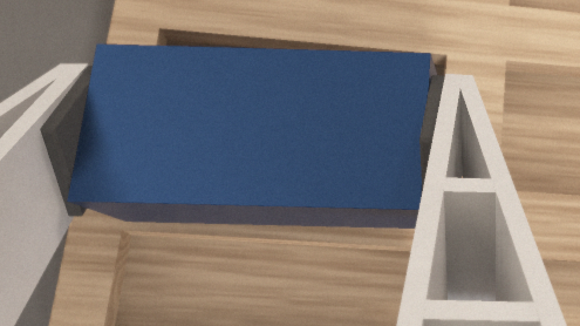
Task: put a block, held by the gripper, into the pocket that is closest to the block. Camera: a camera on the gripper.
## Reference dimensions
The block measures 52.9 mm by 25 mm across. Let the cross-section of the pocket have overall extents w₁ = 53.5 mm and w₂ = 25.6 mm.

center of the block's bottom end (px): (288, 154)
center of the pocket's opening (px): (298, 106)
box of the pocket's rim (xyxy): [134, 28, 447, 185]
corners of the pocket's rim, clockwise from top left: (159, 28), (447, 54), (436, 185), (134, 164)
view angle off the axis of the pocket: 15 deg
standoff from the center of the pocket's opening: 5 mm
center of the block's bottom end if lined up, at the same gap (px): (296, 99)
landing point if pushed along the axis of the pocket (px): (290, 160)
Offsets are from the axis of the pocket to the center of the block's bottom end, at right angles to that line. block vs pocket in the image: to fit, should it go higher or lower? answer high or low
high
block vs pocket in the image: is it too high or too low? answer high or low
low
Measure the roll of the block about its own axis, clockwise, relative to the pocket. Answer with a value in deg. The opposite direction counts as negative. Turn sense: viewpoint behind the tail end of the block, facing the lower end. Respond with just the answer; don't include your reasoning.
-1
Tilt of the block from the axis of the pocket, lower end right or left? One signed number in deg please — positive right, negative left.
9
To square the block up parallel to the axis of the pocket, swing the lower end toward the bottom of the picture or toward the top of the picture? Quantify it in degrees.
0 deg
